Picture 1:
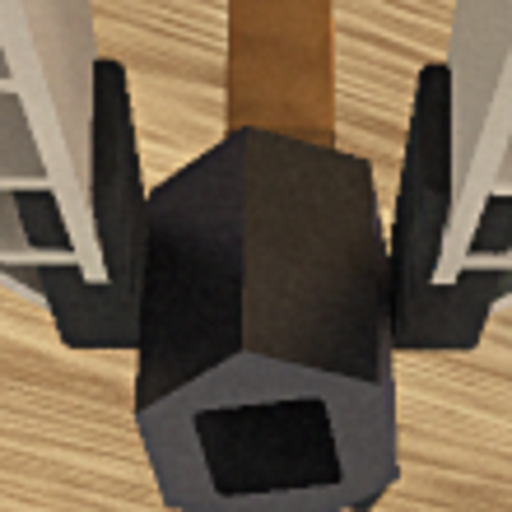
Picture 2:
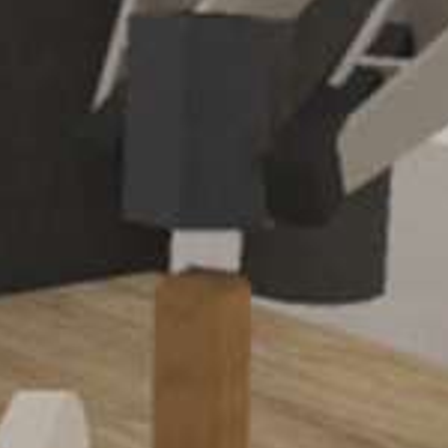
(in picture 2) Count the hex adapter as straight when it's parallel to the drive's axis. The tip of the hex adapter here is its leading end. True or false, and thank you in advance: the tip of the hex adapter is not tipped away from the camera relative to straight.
True

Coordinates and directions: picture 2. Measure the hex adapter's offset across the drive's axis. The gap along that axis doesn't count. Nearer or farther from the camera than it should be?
farther

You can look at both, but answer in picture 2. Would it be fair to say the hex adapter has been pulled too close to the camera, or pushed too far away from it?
pushed
